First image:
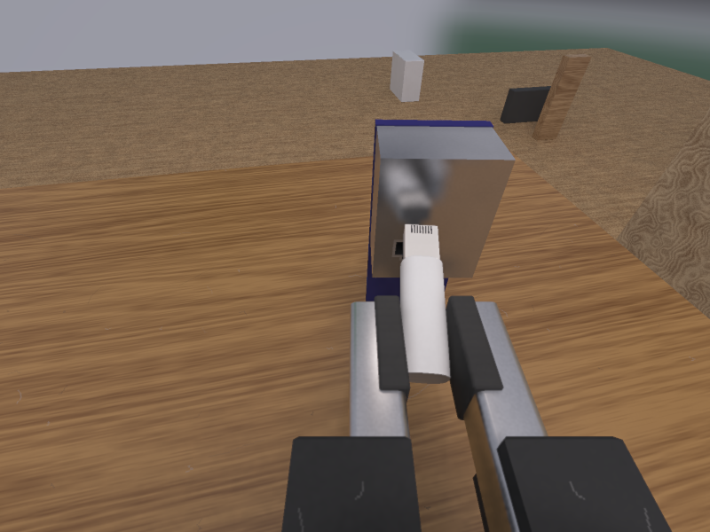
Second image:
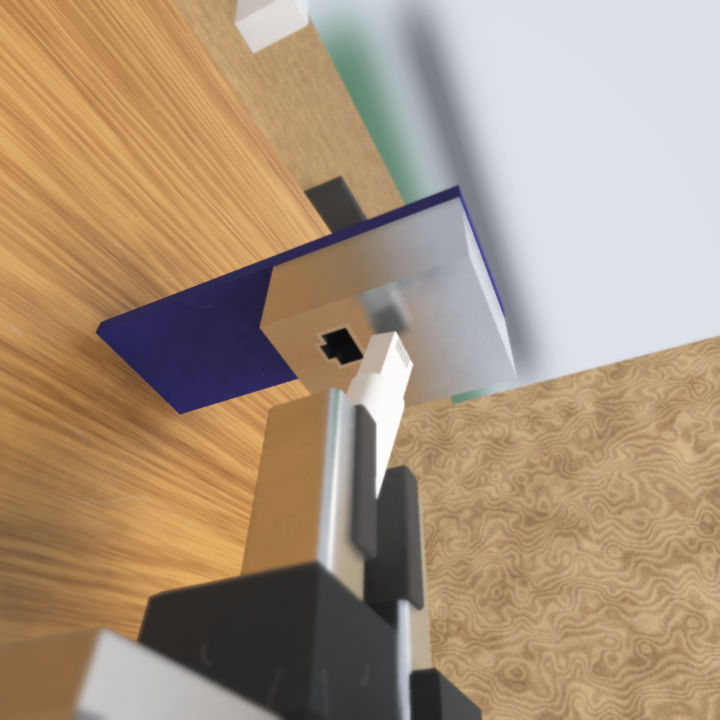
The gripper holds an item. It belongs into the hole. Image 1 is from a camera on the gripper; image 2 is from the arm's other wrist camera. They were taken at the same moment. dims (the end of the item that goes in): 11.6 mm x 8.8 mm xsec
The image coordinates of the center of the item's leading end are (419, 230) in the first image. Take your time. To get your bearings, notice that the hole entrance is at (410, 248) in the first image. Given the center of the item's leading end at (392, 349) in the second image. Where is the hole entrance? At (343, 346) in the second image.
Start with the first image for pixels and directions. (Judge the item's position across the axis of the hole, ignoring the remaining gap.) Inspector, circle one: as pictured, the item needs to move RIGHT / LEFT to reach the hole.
Left
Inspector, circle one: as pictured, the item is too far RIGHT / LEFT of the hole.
Right
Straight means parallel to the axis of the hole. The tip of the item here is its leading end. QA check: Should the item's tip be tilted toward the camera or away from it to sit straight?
The tip should be tilted 12° away from the camera.
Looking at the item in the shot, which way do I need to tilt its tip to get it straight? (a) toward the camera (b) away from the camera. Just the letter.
b
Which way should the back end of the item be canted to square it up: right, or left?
It should be canted right.
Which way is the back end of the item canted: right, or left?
It's canted left.
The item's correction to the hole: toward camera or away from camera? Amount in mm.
Away from camera, 13 mm.
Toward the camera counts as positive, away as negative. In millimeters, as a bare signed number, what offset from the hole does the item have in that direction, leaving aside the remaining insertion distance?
13
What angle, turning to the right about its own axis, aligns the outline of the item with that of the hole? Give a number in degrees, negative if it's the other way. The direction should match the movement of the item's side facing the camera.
1
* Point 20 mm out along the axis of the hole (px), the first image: (416, 284)
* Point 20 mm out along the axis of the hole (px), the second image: (339, 403)
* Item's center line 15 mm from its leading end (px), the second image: (378, 392)
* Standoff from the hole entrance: 5 mm
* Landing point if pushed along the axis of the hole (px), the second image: (392, 335)
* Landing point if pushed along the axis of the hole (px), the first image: (418, 221)
